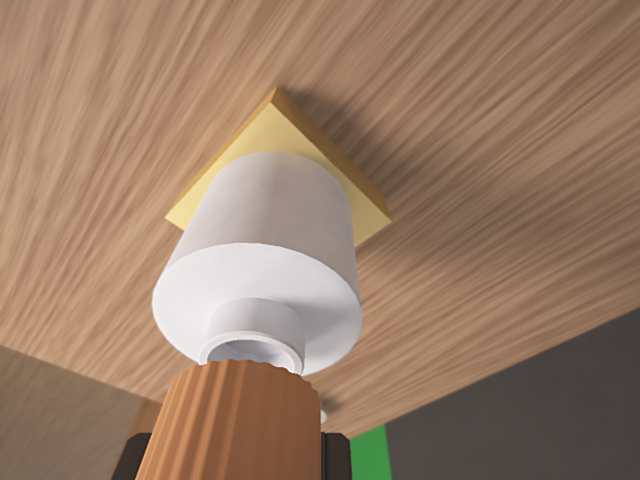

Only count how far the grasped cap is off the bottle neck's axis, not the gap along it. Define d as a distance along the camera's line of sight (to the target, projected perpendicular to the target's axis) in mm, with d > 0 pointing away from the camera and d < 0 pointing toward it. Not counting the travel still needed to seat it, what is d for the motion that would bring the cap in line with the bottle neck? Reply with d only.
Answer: 17.8
